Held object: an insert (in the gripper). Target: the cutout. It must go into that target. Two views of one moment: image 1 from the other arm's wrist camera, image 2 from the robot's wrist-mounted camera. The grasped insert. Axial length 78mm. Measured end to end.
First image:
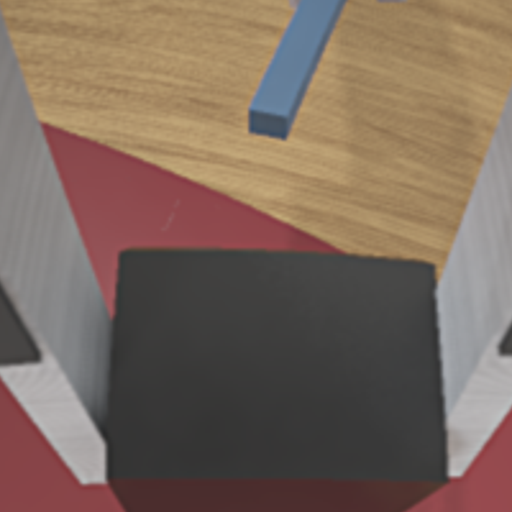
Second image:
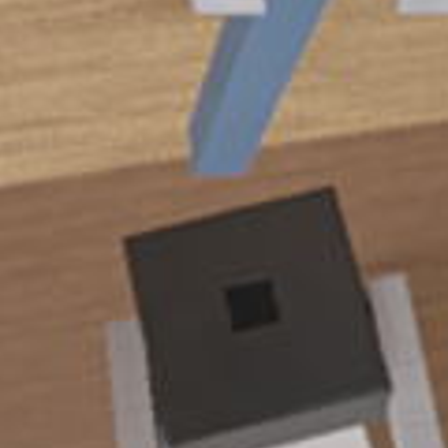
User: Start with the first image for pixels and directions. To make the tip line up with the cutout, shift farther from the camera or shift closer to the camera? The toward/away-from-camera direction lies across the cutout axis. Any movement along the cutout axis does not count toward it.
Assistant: Closer
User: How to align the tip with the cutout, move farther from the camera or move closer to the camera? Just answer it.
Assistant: Closer
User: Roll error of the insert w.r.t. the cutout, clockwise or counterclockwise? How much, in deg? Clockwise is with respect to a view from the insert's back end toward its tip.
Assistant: 5.1° clockwise
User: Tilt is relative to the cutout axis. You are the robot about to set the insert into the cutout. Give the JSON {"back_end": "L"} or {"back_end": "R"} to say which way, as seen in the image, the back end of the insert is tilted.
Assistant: {"back_end": "R"}
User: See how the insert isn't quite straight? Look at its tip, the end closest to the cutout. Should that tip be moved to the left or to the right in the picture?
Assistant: Right
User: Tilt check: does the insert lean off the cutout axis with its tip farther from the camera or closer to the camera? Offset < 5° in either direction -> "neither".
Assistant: neither
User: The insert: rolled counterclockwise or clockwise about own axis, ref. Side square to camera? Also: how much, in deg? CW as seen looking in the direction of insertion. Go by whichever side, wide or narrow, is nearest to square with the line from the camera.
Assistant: Can't tell exactly from this view: probably between 28.0° clockwise and 2.0° counterclockwise. A closer look or another angle would help.
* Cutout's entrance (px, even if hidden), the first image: [267, 314]
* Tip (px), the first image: [267, 125]
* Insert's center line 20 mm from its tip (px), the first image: [295, 63]
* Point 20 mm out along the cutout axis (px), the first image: [268, 213]
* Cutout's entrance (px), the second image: [251, 304]
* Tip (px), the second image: [216, 151]
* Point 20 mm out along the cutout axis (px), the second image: [243, 271]
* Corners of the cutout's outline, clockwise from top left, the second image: [222, 287], [269, 276], [280, 320], [234, 332]
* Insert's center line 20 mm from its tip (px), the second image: [243, 83]
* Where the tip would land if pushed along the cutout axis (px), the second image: [241, 257]
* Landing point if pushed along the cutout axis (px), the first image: [264, 337]
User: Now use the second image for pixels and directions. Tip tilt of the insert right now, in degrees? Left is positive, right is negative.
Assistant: +16.2°
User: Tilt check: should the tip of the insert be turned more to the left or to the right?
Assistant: right
